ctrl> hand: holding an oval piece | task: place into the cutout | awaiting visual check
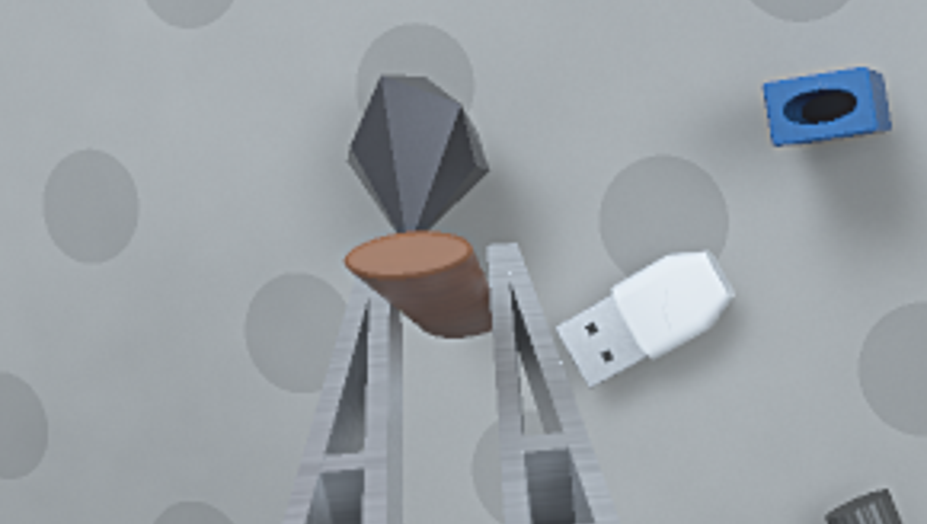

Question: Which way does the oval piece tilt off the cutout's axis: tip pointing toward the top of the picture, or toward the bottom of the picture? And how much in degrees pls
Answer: 11 degrees down

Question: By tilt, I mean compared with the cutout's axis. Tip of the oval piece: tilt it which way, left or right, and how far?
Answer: 16° to the right

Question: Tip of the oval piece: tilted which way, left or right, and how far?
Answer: 16° to the left

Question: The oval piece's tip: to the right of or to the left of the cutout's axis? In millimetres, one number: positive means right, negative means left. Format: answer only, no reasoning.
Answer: -36.1

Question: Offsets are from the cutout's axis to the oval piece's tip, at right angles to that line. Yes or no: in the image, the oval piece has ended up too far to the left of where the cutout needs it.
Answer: Yes

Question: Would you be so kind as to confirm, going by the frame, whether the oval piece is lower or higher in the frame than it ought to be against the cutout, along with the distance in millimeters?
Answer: Lower, 27.4 mm

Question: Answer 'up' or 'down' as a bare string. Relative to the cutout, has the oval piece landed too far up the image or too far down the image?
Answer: down
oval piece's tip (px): (463,323)
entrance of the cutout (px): (819,106)
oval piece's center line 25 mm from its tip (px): (449,307)
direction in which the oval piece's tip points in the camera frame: [0.07, 0.05, 1.00]
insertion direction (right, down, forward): [0.34, -0.14, 0.93]
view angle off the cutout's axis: 7 degrees

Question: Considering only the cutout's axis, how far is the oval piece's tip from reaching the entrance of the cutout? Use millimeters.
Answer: Can't tell exactly from nearly end-on: probably 36 to 61 mm. A side view would settle it.
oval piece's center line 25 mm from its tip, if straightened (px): (385,351)
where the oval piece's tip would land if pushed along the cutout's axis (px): (585,280)
